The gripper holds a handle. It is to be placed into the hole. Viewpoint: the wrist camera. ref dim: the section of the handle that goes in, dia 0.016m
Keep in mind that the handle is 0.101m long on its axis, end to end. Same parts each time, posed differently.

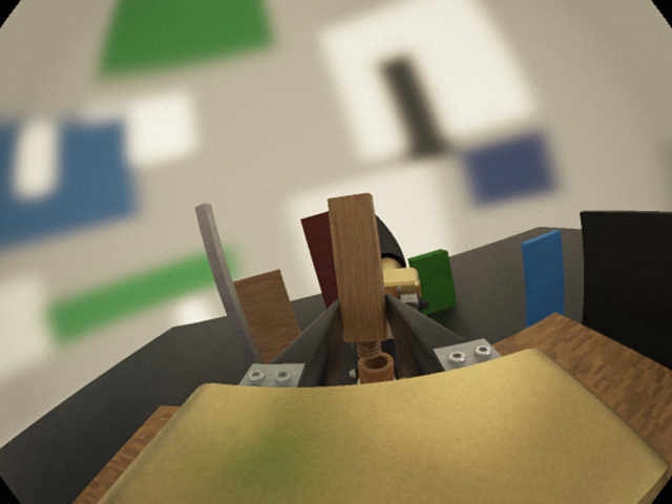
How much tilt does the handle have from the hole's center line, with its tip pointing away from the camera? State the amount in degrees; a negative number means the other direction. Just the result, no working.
-2
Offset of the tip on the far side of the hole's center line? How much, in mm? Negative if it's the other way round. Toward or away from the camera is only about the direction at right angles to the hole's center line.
-6.6
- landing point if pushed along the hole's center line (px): (370, 367)

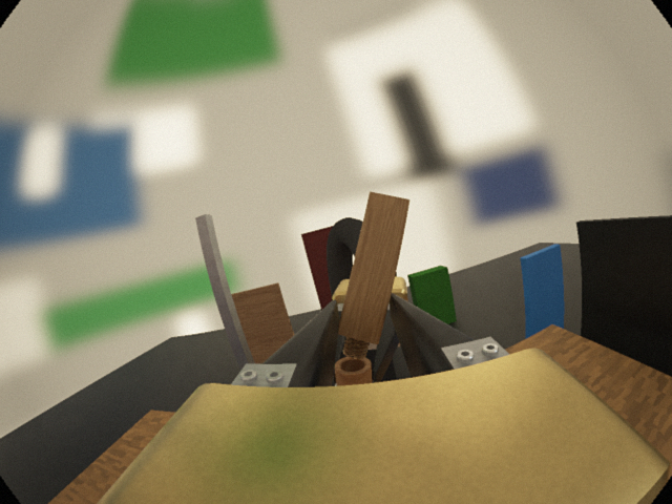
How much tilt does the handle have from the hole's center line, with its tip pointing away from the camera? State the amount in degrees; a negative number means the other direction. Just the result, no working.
-1
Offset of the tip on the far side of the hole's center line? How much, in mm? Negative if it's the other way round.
-5.2
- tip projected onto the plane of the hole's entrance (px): (355, 368)
